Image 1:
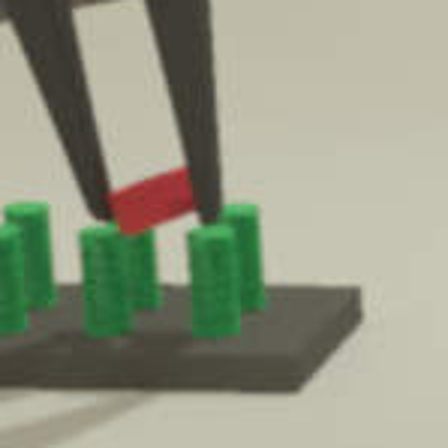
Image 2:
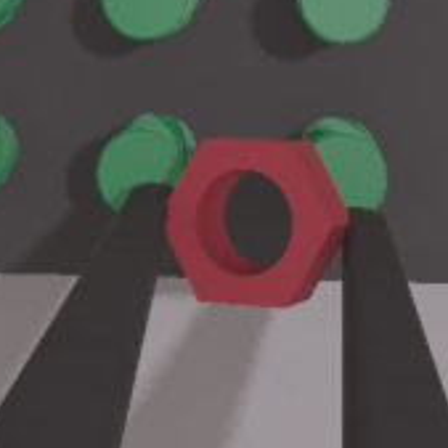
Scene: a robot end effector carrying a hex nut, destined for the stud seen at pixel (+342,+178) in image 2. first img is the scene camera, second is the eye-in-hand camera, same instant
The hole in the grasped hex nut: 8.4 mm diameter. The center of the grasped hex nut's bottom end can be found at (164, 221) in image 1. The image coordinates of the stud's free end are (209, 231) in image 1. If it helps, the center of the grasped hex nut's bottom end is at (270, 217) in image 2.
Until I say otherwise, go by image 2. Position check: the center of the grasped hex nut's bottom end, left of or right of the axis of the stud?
left

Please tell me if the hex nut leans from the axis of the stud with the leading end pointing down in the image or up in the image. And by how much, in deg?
down, 5°

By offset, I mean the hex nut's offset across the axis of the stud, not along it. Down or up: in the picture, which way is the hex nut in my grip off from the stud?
down

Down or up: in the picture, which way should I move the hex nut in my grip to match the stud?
up

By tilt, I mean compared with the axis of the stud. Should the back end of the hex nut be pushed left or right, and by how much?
Right, 18°

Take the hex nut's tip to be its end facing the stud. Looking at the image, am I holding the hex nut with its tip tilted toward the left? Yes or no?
No
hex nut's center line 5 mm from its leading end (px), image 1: (152, 190)
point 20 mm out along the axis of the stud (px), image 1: (199, 104)
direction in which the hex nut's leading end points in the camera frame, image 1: [0.32, 0.93, 0.18]
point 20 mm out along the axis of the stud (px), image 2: (352, 213)
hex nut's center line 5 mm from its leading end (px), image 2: (250, 220)
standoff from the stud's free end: 2.3 mm
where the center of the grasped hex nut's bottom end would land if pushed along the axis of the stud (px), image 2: (270, 213)
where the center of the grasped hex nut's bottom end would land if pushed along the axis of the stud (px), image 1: (165, 235)

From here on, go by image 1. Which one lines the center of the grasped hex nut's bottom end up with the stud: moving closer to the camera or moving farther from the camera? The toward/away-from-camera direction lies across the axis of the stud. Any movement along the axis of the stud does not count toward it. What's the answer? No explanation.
farther

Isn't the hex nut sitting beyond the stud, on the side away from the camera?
No

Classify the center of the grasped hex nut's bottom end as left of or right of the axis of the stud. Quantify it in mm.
left, 6.8 mm

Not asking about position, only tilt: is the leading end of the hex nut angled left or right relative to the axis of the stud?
right
